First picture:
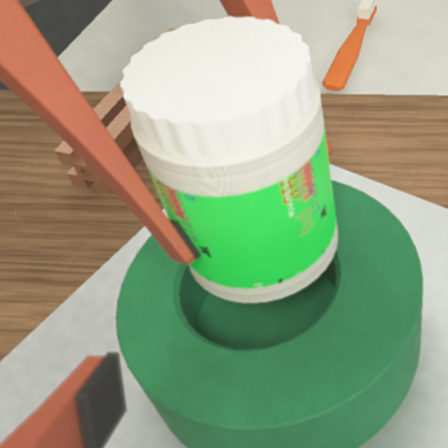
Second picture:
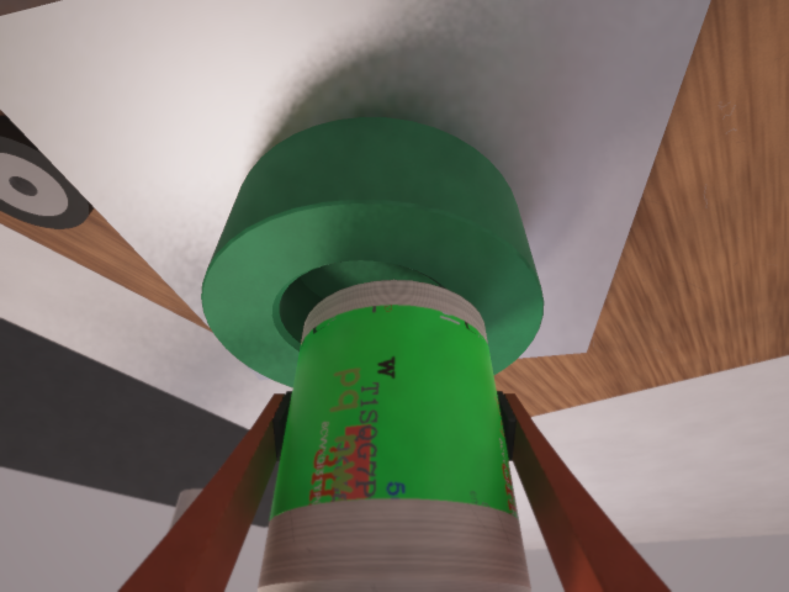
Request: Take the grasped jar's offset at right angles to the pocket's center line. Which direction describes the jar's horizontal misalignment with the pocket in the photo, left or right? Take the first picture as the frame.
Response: Right
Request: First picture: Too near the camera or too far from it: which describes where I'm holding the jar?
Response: Too far from it.
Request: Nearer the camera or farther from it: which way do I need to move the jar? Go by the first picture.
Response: Nearer the camera.
